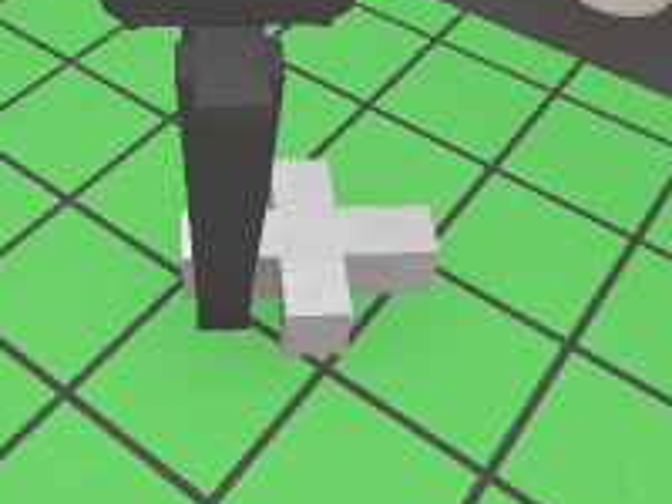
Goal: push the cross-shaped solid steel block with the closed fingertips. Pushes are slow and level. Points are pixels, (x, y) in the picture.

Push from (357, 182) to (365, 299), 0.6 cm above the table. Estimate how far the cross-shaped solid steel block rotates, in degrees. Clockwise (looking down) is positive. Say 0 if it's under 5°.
34
